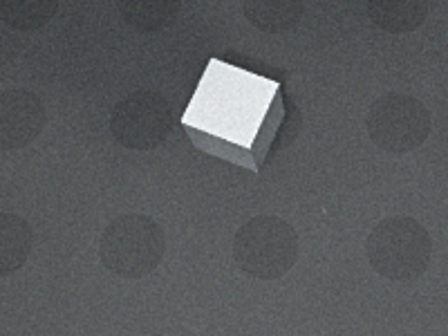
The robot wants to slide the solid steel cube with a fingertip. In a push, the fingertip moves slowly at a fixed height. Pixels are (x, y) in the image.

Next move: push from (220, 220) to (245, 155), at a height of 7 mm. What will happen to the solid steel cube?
It slides, and turns counterclockwise by about 10° (seen from above).

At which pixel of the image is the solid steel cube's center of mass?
(235, 117)

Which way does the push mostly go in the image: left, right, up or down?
up
